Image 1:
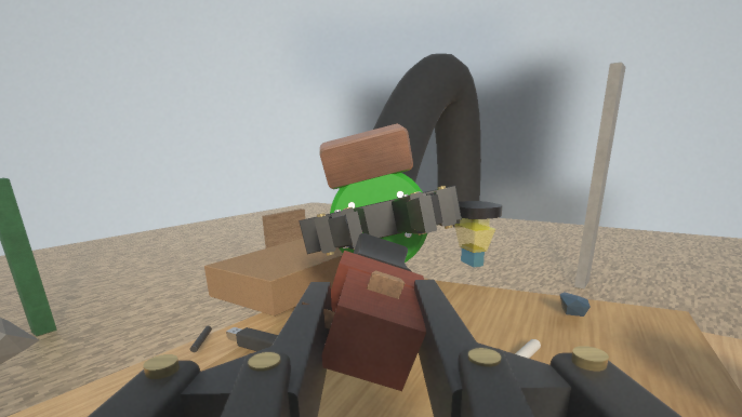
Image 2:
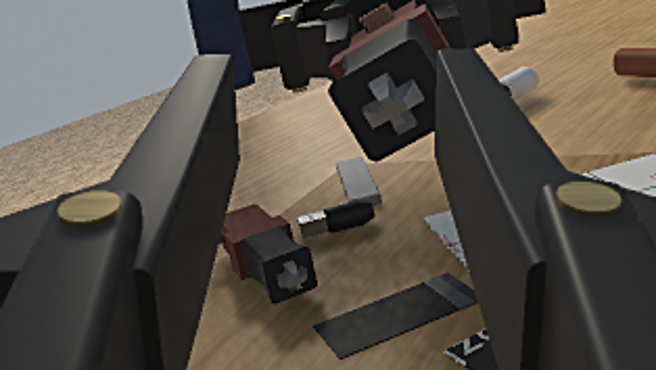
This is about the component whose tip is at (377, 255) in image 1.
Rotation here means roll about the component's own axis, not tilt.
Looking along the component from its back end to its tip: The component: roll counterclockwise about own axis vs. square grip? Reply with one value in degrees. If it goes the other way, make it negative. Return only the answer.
-19
